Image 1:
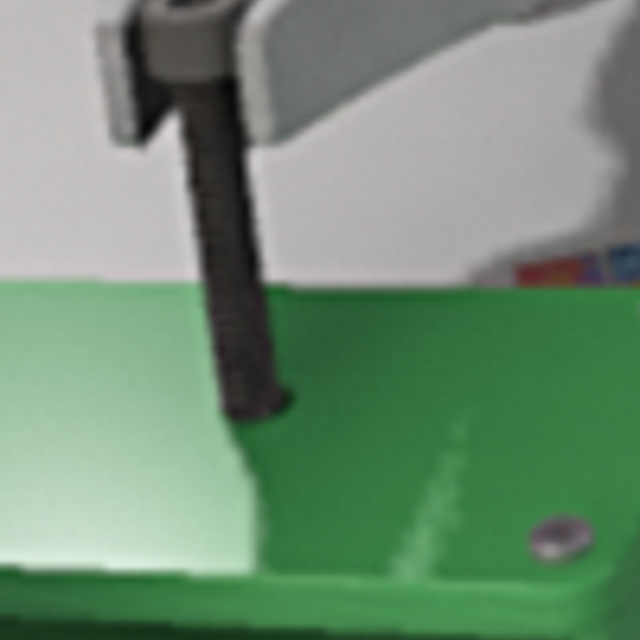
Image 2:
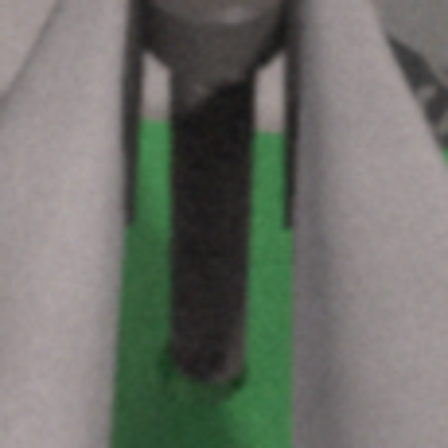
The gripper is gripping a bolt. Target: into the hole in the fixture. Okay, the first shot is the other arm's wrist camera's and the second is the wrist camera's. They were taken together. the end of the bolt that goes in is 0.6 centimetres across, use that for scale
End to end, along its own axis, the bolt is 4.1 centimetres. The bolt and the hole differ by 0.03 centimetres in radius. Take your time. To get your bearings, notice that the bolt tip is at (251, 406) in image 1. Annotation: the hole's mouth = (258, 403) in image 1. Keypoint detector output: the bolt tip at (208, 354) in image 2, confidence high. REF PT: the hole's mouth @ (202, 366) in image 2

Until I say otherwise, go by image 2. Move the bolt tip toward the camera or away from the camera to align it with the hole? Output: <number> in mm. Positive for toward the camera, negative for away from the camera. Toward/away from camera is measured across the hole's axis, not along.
1
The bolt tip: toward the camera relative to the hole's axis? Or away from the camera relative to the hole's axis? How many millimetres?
away, 1 mm
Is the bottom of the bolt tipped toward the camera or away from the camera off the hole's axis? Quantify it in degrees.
away, 2 degrees
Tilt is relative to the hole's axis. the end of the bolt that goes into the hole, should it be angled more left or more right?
left
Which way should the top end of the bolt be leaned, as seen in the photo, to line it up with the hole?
Right
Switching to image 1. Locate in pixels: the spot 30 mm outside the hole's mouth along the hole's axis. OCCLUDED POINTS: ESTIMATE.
(201, 113)
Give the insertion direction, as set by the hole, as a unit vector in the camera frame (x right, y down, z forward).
[0.10, 0.93, 0.37]
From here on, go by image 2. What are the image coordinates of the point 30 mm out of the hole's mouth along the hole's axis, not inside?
(223, 84)
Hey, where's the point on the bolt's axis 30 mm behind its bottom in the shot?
(213, 83)
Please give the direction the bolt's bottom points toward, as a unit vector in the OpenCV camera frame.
[-0.02, 0.69, 0.73]
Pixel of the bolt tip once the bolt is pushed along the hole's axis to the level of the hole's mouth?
(207, 356)
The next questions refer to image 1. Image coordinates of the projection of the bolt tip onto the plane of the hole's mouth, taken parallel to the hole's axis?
(251, 408)
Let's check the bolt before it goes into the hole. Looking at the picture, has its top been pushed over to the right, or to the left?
Right
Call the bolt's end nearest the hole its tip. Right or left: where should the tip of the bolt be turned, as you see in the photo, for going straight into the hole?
right
